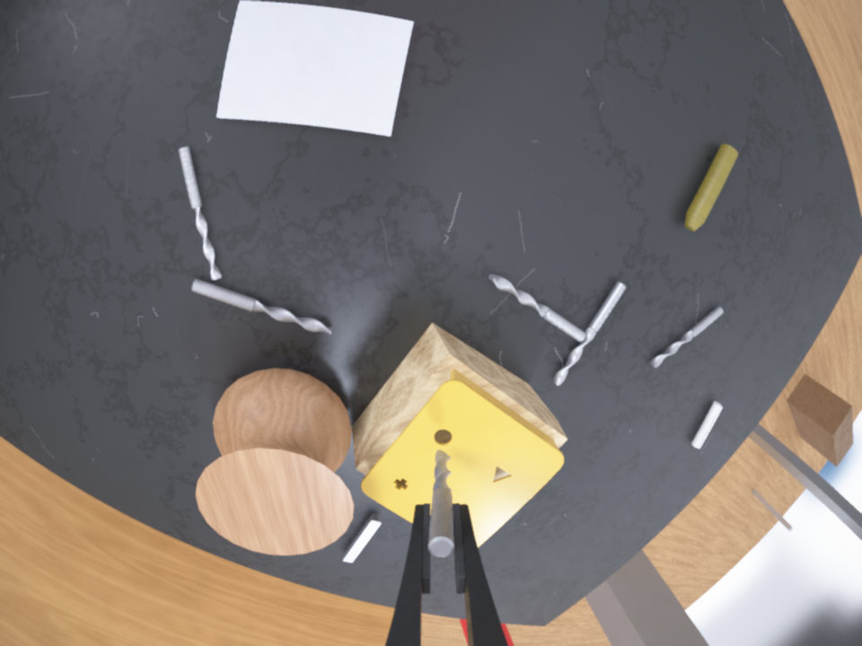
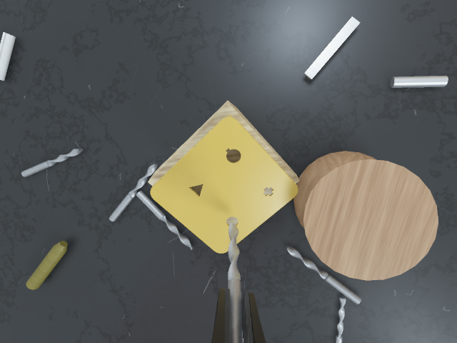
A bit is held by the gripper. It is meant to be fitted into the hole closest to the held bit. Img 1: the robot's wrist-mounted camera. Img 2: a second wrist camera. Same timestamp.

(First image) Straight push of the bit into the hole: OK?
No. Swing the bit's back end 11° to the far side, pivoting on its leading end. Shift the bit 3.3 mm to the near side. Then push it straight in.

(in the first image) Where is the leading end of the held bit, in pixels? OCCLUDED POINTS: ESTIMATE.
(443, 454)

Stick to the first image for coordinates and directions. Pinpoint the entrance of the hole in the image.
(443, 437)

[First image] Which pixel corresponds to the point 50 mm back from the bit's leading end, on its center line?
(442, 502)

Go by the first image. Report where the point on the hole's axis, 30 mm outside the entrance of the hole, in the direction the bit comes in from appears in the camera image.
(441, 470)

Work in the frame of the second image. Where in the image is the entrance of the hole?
(232, 221)

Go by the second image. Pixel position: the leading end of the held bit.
(233, 226)

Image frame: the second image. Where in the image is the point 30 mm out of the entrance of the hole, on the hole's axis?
(234, 247)

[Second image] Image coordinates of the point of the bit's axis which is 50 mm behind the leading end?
(234, 291)

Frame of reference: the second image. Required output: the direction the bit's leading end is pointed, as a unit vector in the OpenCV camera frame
[0.01, -0.51, 0.86]

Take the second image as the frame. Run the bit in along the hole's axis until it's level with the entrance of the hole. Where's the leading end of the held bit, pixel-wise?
(232, 217)

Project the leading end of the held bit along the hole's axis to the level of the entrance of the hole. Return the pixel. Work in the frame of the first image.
(443, 443)

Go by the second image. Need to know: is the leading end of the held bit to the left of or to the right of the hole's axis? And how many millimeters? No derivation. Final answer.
right, 0.7 mm
